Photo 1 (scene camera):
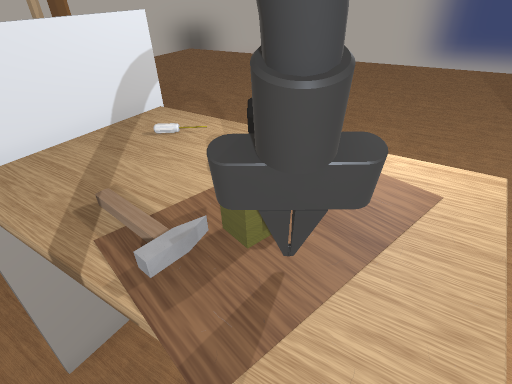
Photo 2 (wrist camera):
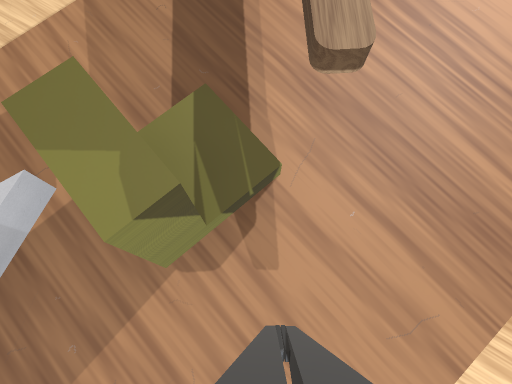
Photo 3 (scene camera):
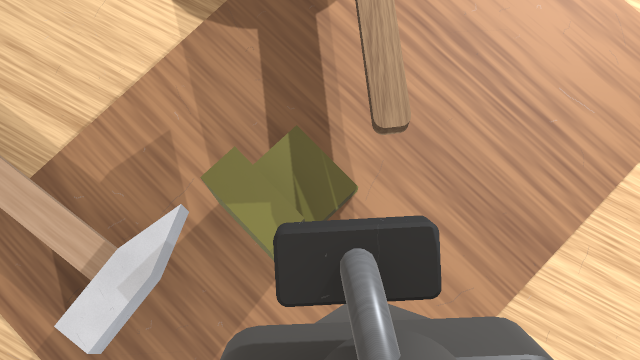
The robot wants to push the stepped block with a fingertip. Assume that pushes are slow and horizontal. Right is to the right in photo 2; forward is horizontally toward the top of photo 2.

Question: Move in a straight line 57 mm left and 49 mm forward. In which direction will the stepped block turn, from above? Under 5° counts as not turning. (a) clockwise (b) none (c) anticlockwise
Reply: a
